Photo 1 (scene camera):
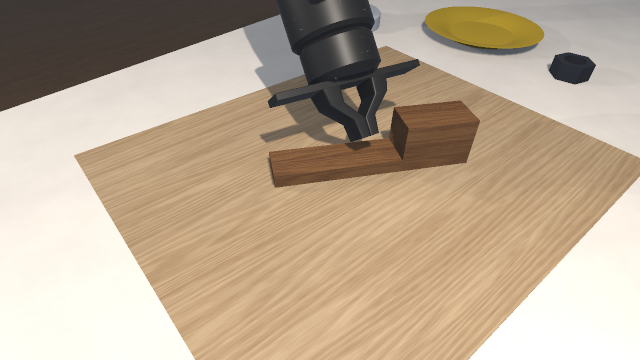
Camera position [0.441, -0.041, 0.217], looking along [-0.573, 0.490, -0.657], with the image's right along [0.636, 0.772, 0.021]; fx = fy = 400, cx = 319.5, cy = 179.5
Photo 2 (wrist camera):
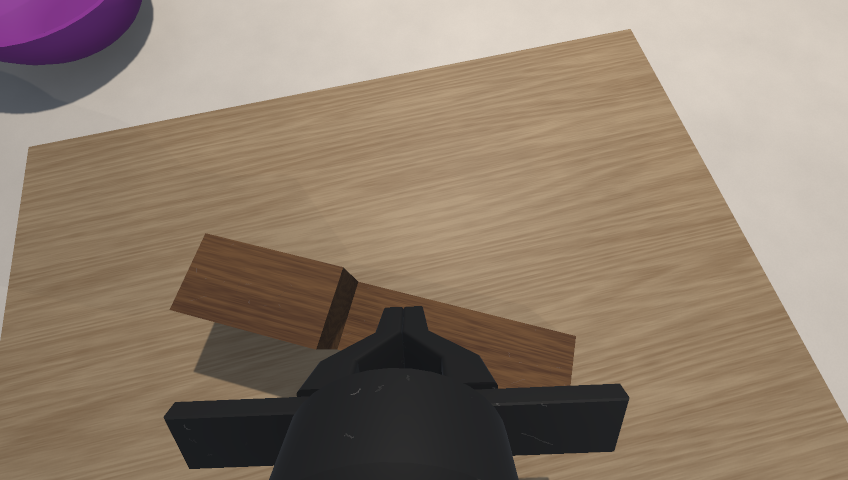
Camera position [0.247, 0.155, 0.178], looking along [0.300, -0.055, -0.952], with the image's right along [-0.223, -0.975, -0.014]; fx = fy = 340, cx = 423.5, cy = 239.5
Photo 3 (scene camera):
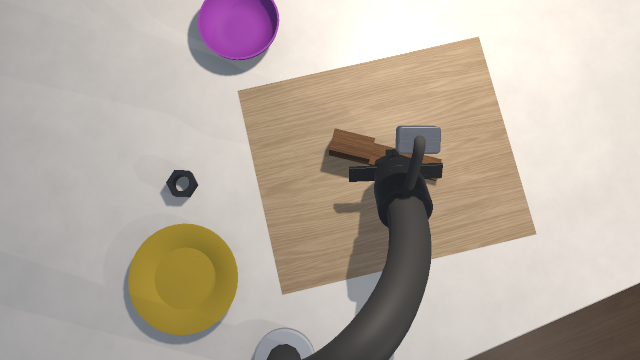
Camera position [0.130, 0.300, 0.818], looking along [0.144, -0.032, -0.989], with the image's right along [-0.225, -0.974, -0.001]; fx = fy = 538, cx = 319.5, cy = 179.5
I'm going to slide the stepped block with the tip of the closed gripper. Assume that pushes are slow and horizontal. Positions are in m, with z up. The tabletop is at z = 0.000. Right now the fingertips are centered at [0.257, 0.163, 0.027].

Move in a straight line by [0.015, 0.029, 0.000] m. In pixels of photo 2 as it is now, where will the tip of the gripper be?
[332, 308]

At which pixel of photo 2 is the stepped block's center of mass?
[338, 311]

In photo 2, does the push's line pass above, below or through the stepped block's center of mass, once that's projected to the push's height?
Through it

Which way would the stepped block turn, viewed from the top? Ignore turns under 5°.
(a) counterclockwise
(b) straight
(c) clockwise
b

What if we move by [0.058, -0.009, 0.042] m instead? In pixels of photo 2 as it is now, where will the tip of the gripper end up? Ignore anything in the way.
[387, 154]

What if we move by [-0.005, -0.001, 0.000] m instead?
[410, 337]

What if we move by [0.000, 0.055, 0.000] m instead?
[277, 357]
